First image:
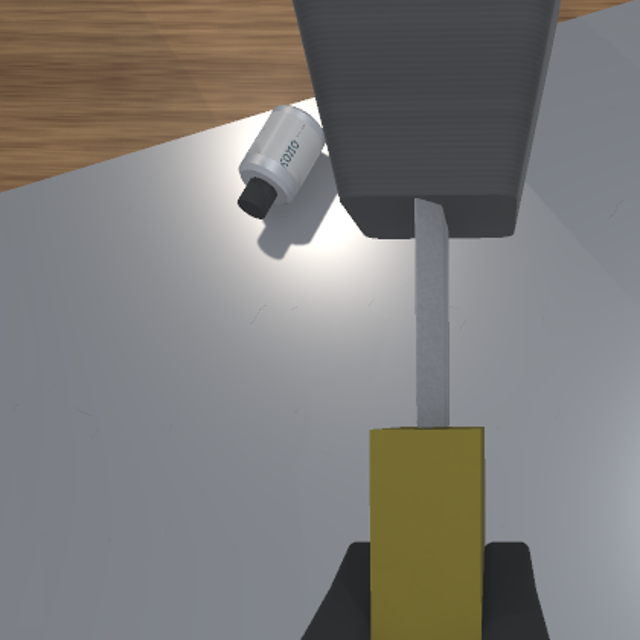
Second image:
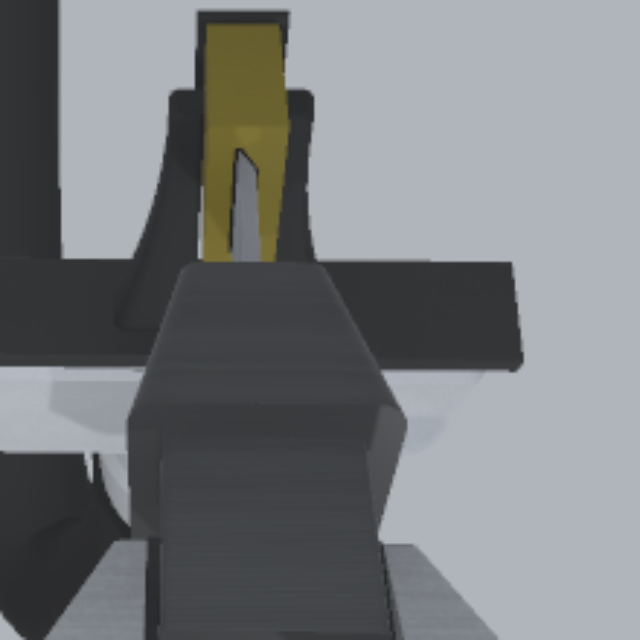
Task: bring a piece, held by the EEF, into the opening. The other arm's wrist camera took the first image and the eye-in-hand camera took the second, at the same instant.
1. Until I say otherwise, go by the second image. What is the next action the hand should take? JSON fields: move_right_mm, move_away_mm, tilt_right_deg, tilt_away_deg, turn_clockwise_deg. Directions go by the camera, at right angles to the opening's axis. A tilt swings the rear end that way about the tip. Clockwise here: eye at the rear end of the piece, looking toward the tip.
{"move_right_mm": -0.1, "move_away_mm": 0.5, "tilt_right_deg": 0, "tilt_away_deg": 0, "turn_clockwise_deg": 0}

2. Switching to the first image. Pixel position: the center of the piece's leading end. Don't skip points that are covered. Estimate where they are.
[435, 426]

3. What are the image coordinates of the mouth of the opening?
[435, 427]

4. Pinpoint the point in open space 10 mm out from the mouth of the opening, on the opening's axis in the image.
[434, 339]

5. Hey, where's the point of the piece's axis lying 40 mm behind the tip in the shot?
[432, 70]

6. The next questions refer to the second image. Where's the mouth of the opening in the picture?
[243, 203]

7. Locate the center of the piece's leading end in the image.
[243, 201]

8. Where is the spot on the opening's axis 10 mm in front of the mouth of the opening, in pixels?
[245, 250]

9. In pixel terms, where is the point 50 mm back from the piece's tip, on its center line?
[257, 486]

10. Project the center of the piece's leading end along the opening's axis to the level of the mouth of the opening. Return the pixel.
[243, 200]

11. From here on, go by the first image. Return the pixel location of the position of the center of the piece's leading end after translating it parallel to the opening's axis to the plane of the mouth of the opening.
[435, 427]
